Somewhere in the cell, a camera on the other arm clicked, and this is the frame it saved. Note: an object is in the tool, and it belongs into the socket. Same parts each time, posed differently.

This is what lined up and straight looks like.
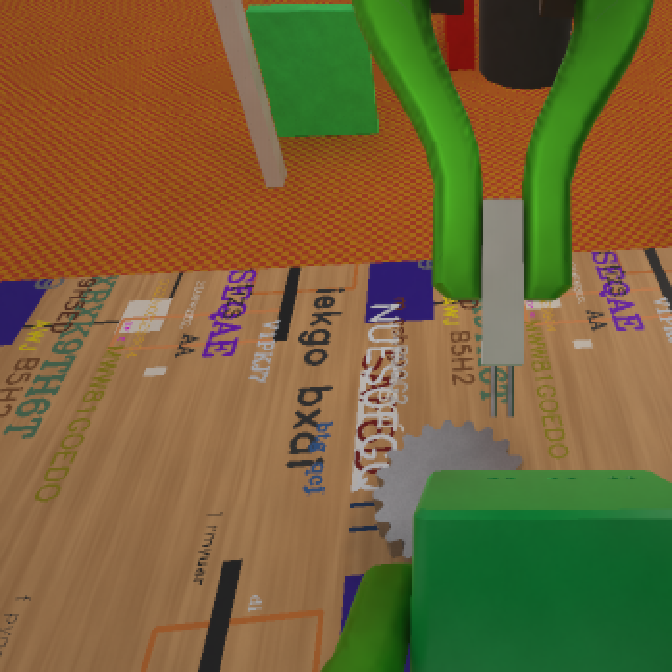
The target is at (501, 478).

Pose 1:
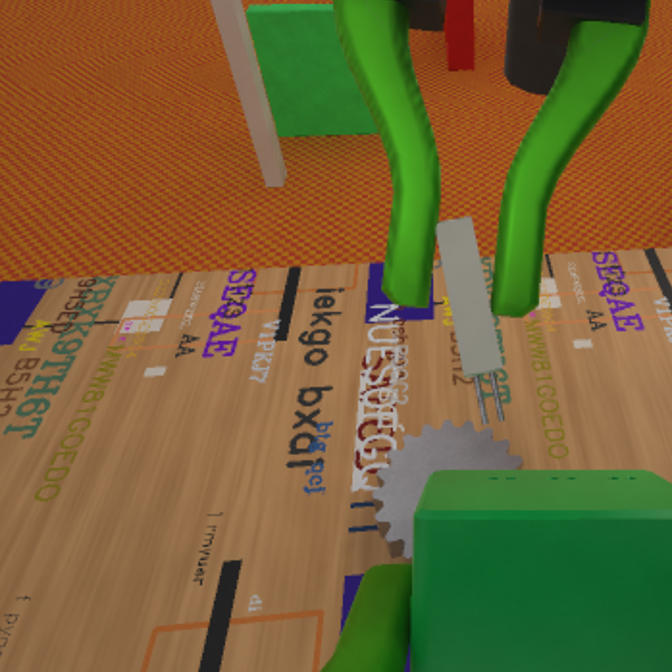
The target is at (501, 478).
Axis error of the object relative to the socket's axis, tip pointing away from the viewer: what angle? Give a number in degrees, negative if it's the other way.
-5
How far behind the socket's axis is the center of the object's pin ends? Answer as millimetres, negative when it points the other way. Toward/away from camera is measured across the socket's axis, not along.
+3
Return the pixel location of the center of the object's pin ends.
(493, 422)
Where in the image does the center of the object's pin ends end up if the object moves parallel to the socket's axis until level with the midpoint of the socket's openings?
(493, 475)
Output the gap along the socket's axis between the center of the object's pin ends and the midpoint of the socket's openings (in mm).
8 mm

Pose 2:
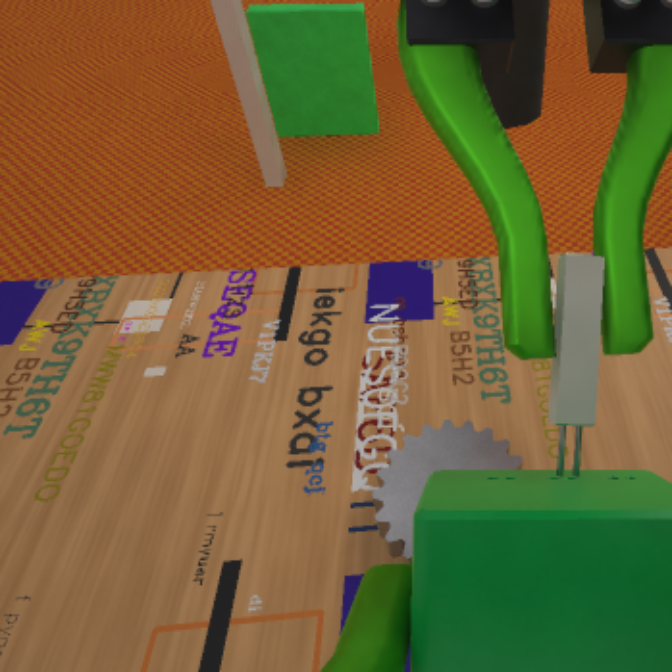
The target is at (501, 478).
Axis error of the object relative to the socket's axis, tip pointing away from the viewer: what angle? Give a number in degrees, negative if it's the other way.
+3
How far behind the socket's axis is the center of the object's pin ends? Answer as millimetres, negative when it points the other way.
+2
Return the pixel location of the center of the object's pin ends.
(568, 475)
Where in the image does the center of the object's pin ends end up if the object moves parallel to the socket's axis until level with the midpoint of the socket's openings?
(568, 477)
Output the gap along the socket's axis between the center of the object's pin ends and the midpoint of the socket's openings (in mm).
0 mm

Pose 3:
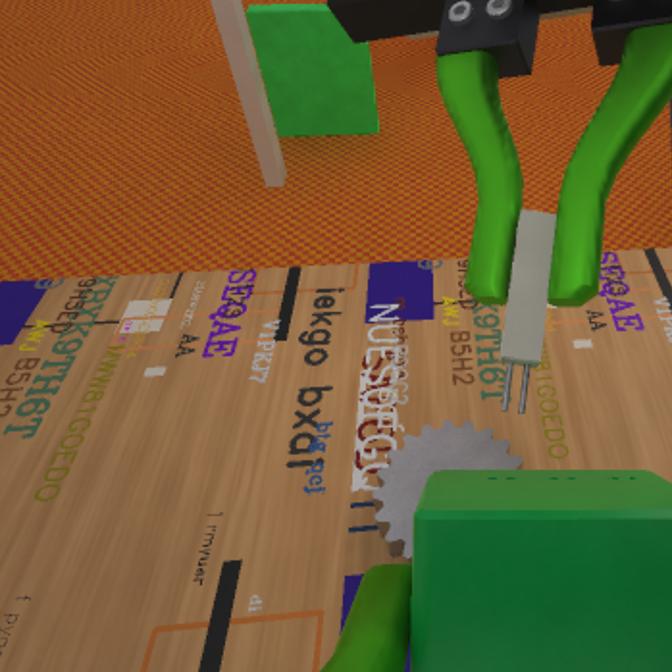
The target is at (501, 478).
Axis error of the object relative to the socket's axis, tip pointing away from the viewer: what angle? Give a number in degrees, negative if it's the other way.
-13
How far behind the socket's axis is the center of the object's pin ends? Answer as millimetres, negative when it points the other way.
0
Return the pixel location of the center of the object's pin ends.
(512, 412)
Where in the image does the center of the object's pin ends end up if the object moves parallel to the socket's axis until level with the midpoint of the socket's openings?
(512, 478)
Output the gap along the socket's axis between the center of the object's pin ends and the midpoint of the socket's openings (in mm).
9 mm

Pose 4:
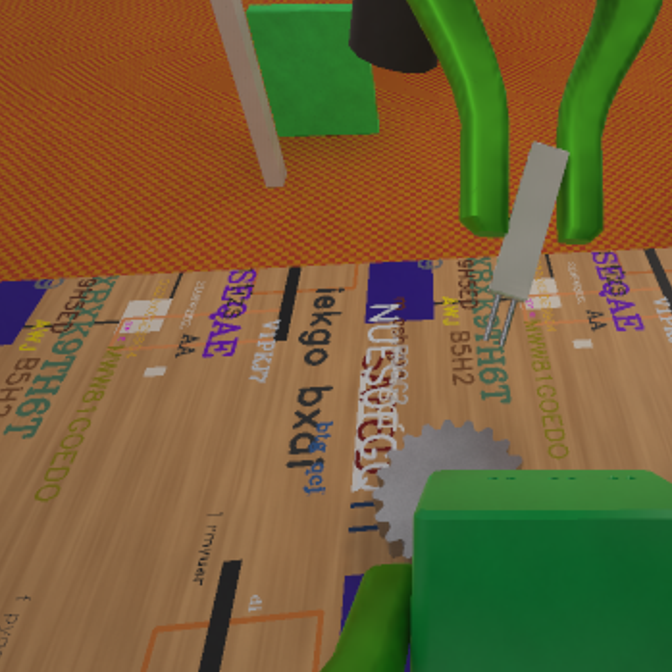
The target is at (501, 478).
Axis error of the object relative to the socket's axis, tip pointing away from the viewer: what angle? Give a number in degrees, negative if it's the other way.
-1
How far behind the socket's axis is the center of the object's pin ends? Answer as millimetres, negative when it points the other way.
+2
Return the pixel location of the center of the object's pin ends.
(493, 343)
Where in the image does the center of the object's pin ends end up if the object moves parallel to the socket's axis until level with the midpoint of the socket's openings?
(492, 475)
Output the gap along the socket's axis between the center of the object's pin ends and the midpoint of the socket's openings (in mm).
20 mm
